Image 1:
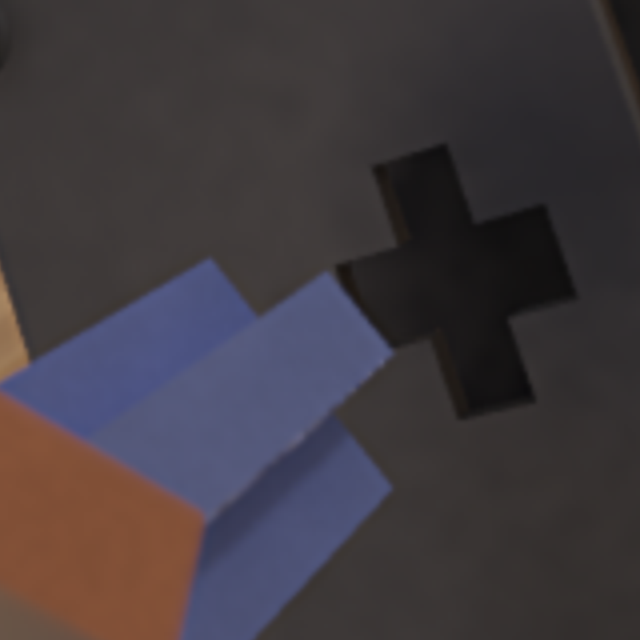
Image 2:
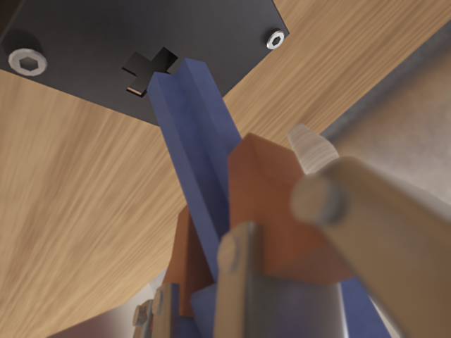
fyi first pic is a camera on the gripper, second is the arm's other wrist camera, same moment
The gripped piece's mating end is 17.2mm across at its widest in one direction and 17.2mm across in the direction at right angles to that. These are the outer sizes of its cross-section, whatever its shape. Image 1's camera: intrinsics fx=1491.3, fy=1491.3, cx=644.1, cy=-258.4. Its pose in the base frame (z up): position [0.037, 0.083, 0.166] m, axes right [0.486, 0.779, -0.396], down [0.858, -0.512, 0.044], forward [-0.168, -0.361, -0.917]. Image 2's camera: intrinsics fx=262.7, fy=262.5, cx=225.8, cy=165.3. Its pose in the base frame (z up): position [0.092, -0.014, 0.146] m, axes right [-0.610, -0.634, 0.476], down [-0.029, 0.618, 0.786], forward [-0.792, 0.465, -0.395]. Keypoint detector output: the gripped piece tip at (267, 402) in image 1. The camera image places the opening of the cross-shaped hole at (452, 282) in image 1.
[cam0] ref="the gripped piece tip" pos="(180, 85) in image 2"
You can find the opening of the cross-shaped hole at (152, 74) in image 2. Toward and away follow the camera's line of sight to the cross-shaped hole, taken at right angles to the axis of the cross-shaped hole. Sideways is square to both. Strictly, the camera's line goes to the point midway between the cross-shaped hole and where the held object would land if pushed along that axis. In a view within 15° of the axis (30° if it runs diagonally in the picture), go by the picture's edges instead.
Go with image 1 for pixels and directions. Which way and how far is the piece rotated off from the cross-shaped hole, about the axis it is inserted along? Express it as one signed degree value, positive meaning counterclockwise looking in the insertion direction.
+23°
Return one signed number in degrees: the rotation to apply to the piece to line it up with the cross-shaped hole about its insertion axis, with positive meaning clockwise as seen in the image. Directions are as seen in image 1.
23
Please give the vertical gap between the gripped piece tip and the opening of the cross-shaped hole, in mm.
12.4
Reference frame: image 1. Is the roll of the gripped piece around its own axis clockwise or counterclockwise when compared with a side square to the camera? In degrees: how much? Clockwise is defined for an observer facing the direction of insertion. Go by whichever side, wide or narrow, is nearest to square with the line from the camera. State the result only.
5° counterclockwise
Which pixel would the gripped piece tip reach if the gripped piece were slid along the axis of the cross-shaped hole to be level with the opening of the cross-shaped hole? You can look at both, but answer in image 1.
(382, 319)
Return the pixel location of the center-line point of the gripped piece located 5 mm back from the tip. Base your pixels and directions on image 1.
(220, 440)
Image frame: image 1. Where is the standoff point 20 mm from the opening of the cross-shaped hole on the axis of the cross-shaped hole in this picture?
(260, 422)
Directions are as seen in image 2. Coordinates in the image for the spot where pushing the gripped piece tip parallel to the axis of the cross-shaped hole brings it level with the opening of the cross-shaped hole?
(163, 56)
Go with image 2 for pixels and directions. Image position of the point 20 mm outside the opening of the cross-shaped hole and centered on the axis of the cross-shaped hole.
(179, 122)
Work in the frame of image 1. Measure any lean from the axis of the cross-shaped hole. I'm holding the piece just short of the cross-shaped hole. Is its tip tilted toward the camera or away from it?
Away from the camera.
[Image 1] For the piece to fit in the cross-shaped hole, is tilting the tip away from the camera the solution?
No
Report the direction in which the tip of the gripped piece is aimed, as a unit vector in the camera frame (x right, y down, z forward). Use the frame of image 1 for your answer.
[0.28, 0.00, 0.96]
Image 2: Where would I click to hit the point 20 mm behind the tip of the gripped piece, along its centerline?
(206, 147)
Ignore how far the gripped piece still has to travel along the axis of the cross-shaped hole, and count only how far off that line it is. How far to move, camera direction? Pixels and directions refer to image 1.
6.4 mm toward the camera.
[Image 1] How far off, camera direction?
6.4 mm too far from the camera.
